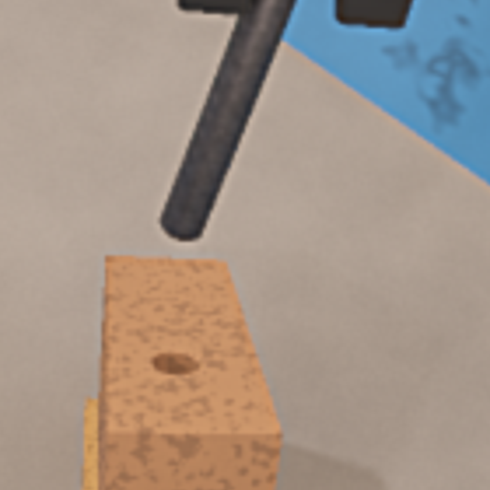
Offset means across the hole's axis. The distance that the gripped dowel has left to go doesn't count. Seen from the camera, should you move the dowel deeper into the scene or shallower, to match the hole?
Deeper

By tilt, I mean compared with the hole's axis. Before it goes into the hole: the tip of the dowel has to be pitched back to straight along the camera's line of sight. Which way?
Toward the lens

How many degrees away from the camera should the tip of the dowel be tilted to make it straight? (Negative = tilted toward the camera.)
-6°

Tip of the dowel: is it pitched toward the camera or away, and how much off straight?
Away, 6°

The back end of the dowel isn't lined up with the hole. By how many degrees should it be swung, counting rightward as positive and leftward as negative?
-15°

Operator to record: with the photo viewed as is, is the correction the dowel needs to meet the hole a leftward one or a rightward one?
Rightward

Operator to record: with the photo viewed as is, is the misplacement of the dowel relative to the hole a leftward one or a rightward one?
Leftward
